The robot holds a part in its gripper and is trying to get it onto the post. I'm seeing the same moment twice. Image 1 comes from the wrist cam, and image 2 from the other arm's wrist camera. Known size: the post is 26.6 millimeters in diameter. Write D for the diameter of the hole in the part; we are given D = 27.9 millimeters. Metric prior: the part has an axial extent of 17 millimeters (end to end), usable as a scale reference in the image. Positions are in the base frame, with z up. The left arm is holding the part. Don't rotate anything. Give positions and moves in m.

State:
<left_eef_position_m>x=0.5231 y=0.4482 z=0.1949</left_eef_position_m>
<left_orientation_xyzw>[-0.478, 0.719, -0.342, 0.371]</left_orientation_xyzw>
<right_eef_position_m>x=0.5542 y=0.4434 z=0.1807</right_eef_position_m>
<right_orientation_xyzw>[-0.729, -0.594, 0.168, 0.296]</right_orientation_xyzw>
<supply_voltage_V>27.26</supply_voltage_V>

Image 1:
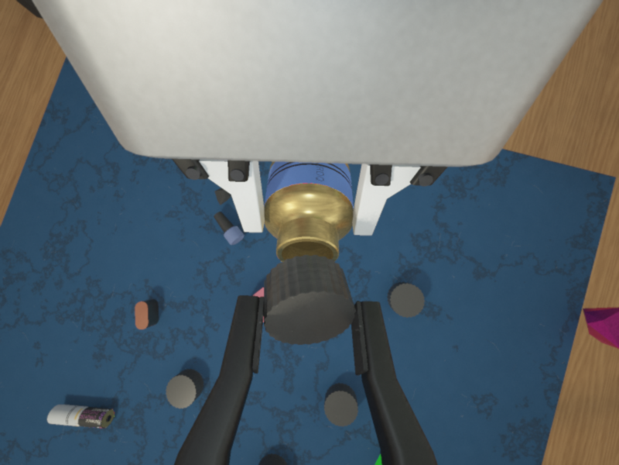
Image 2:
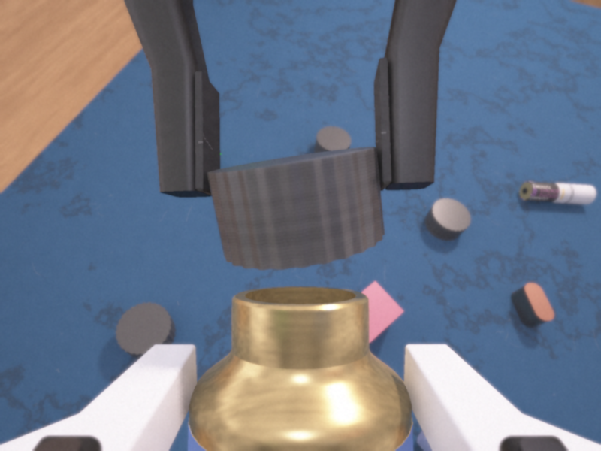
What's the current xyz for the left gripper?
x=0.5231 y=0.4482 z=0.1949
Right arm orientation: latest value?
[-0.729, -0.594, 0.168, 0.296]
